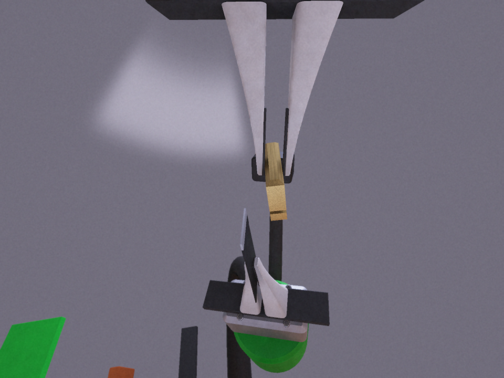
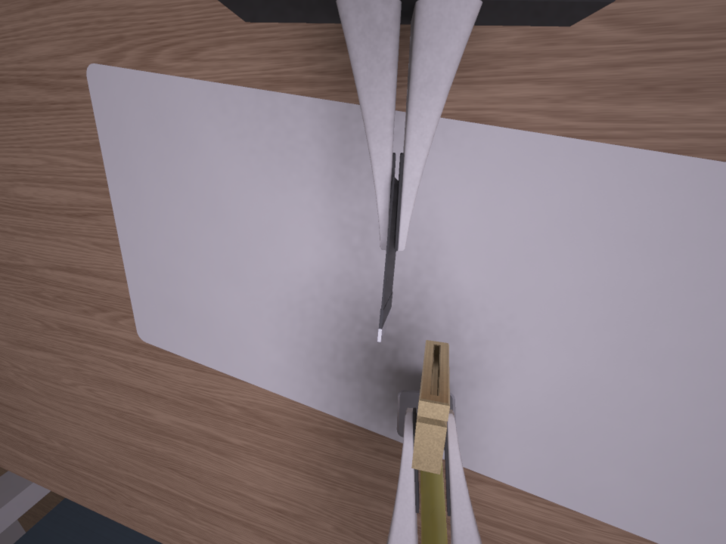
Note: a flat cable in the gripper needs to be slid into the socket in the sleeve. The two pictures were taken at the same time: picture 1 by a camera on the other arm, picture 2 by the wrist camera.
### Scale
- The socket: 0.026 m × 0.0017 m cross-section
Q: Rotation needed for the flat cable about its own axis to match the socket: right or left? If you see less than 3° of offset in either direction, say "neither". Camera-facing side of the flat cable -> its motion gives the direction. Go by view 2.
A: neither
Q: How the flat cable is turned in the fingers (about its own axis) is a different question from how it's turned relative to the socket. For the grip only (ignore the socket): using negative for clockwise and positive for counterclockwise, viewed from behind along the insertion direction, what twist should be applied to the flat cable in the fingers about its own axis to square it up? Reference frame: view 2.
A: 8°
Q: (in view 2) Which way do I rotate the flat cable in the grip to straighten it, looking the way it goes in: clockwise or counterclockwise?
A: counterclockwise
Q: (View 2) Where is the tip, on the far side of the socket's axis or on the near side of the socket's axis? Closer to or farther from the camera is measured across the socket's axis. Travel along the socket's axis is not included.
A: Far side
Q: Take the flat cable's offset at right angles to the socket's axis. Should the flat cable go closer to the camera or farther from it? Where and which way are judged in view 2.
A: Closer
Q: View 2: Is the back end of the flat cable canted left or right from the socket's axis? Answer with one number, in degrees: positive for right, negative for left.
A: 1
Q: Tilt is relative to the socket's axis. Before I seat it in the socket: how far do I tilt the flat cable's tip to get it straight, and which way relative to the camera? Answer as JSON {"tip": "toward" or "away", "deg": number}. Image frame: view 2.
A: {"tip": "away", "deg": 8}
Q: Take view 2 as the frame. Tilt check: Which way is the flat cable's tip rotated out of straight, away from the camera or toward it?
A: The tip is rotated 8° toward the camera.
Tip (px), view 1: (243, 224)
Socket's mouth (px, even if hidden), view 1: (276, 196)
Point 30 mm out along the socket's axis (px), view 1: (280, 231)
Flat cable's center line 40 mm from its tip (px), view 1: (254, 274)
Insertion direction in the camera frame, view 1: [-0.15, -0.73, -0.67]
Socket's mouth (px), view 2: (436, 366)
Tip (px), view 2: (384, 328)
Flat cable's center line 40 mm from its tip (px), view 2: (395, 207)
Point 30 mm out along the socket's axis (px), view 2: (448, 268)
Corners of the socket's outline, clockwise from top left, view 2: (434, 344), (439, 345), (438, 395), (431, 394)
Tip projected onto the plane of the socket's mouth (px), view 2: (384, 335)
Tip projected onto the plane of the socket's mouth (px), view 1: (242, 221)
